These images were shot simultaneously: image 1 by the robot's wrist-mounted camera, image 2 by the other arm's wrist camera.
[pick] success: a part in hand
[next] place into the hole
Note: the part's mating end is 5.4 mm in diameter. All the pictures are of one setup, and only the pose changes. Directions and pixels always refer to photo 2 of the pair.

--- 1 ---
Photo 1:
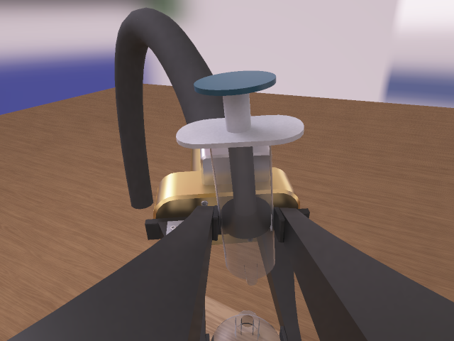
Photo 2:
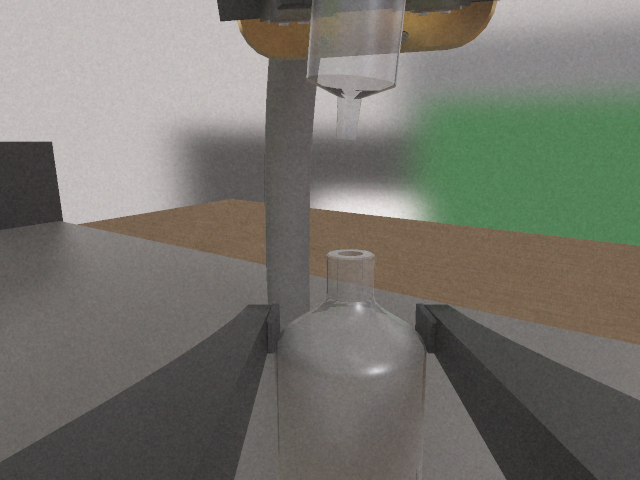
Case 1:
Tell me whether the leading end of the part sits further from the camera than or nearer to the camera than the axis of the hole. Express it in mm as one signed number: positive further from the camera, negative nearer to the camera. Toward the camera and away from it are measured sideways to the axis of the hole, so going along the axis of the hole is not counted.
-0.4
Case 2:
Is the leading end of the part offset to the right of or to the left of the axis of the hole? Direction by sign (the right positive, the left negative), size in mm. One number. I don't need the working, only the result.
-1.3
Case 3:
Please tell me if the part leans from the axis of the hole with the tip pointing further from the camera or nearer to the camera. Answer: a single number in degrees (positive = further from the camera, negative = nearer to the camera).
2.0
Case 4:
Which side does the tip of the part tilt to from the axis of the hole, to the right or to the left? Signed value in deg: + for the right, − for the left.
-5.1
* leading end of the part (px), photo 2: (345, 139)

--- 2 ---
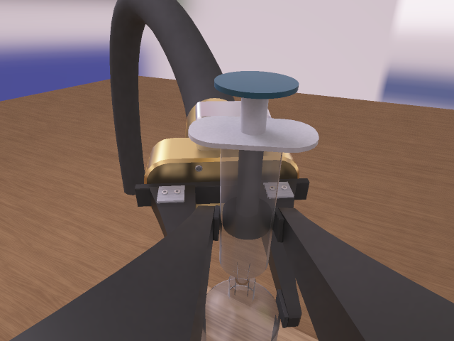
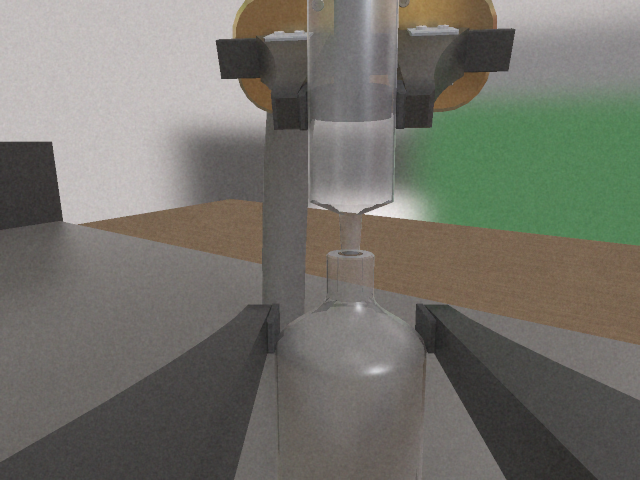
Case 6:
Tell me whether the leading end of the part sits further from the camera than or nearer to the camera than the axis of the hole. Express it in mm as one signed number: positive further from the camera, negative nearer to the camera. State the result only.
0.0
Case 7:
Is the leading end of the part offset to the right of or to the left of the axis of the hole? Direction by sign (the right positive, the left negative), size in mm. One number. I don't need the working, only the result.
0.0
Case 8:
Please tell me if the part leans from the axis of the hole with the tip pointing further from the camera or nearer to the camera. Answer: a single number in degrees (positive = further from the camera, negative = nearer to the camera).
0.0
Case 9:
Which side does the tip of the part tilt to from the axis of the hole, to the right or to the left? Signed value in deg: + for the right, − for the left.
0.0
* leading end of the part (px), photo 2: (350, 252)

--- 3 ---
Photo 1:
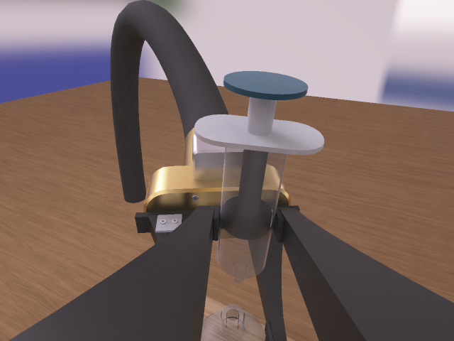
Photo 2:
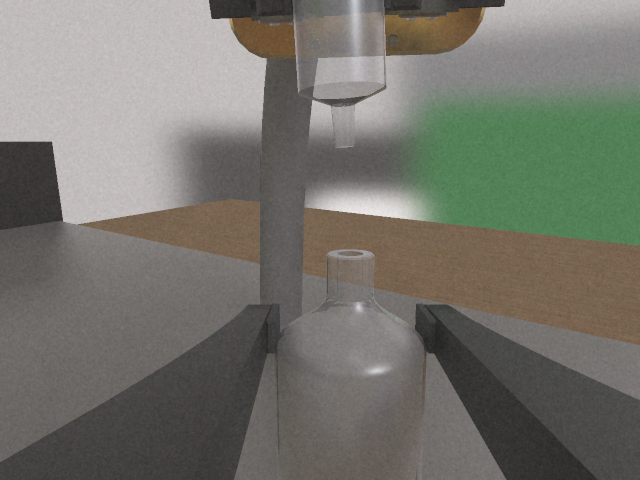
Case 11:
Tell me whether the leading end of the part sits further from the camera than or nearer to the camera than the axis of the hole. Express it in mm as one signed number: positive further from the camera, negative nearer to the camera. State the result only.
0.0
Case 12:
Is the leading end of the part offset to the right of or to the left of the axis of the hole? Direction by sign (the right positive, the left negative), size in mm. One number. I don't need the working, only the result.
-1.5
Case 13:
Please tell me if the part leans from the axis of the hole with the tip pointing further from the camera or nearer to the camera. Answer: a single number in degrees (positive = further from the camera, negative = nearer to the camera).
-0.2
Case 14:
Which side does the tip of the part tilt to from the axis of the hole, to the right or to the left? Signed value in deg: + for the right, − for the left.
3.0
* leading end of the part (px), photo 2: (344, 146)

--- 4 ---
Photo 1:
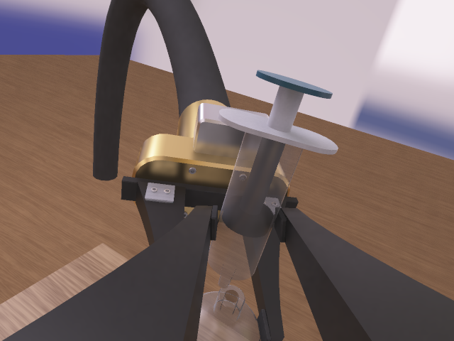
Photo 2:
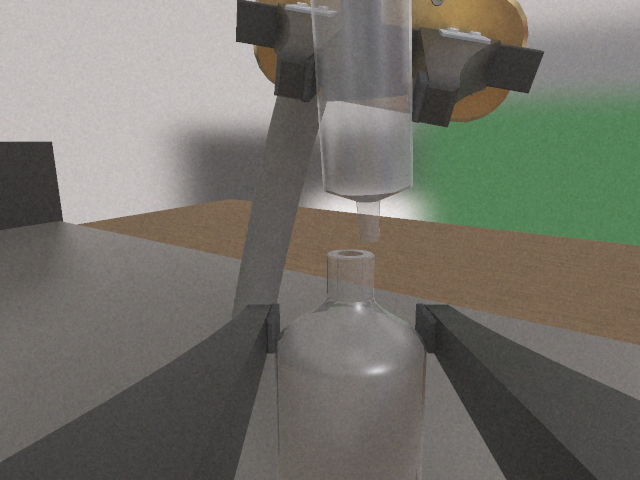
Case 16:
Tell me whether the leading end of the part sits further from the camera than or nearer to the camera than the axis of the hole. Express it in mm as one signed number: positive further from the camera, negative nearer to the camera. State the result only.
-2.0
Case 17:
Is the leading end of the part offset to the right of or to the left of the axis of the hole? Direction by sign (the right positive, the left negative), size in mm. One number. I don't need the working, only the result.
4.4
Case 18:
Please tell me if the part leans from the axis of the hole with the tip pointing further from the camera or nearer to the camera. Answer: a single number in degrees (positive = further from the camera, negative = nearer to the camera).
7.1
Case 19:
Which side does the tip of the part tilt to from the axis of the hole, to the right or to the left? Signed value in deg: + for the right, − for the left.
3.1
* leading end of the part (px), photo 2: (369, 239)
